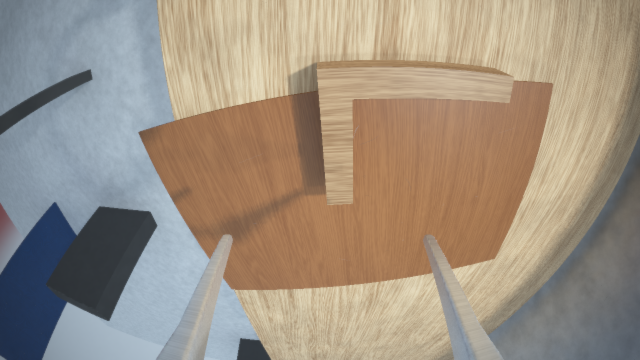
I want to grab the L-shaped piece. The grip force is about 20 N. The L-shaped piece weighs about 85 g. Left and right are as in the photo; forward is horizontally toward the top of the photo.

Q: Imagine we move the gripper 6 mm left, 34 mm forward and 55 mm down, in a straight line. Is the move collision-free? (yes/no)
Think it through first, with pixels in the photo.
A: Path of the gripper's tip: [329, 240] to [318, 133]
Height above the table: 101 mm to 45 mm
Nothing is in the way.
Answer: yes

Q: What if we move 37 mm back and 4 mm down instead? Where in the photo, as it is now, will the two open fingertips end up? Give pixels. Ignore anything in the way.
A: [247, 270] and [406, 269]

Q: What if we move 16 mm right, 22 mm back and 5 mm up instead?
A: [265, 270] and [439, 266]

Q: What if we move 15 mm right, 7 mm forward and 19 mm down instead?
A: [262, 205] and [440, 204]

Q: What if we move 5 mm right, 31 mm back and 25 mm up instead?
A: [244, 306] and [426, 304]

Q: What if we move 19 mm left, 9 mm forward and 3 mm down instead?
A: [197, 220] and [392, 223]

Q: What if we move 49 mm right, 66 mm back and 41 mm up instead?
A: [322, 353] and [470, 335]

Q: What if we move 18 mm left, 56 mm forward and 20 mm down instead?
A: [189, 126] and [404, 124]
